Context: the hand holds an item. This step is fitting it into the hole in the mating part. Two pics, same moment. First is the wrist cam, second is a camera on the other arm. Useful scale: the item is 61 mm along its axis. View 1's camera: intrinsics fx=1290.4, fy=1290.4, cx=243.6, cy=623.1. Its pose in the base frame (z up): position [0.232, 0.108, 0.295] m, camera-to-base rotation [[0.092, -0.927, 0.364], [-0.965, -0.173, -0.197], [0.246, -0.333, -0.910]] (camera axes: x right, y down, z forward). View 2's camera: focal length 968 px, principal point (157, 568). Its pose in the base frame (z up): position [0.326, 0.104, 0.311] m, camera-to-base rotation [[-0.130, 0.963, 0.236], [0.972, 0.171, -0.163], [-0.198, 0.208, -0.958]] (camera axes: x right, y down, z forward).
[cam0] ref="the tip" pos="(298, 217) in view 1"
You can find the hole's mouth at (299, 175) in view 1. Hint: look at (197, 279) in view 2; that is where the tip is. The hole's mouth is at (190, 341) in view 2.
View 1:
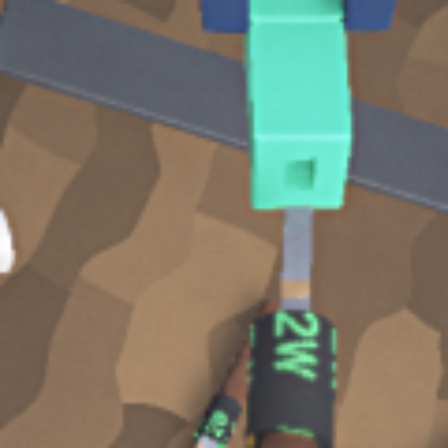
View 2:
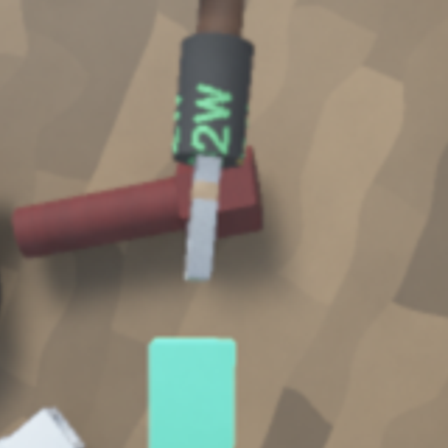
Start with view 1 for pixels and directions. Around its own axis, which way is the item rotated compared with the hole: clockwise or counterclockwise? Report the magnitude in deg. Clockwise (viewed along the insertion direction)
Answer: Unclear from this view: probably between 3 degrees clockwise and 29 degrees counterclockwise. A closer look or another angle would help.

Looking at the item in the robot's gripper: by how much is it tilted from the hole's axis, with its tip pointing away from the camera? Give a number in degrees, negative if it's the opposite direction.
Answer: 0

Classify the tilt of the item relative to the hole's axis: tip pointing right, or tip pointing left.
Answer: Right

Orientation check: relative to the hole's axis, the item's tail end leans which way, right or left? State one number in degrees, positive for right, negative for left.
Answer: -5

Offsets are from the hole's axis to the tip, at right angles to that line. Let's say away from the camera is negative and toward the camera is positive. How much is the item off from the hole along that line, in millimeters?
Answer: +2.7 mm

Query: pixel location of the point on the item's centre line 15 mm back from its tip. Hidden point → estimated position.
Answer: (293, 345)

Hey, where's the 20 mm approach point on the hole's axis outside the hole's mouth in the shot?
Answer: (308, 340)

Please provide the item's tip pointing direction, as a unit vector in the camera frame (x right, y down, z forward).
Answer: [0.05, -0.95, 0.32]

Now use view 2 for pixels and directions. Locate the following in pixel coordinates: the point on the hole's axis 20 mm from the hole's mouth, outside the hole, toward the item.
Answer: (191, 171)

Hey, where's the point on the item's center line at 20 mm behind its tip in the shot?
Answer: (212, 103)

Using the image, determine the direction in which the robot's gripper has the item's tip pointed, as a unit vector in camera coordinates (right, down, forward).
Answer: [-0.08, 0.98, 0.19]

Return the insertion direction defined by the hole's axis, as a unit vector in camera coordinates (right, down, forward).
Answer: [0.00, 0.98, 0.19]

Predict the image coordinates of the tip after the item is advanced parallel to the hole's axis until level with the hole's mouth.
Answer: (196, 340)

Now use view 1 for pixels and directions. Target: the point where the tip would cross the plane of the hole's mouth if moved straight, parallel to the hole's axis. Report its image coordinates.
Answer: (295, 159)

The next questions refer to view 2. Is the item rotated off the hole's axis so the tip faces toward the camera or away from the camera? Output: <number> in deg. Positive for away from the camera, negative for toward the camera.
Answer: 0
